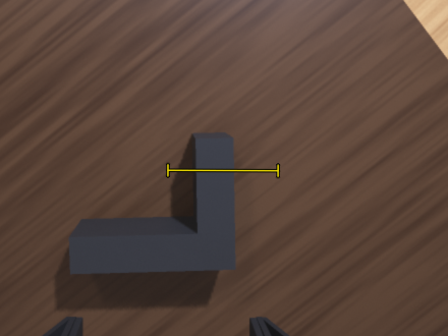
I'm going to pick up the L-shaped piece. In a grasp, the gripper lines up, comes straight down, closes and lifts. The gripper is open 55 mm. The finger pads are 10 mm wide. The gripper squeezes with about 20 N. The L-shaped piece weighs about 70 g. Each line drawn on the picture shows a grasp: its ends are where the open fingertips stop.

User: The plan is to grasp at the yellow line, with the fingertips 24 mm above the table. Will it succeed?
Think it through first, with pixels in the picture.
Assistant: Open fingertips: (167, 170) and (278, 170)
Way in: clear.
The fingers overlap it by 11 mm from their tips.
Width at the pads: 17 mm
Once gripped, the pads press on it head-on.
Weight: about 70 g
Center of mass: (174, 219), 32 mm horizontally from the middle of where it's gripped
The pads can hold that.
Answer: Yes.
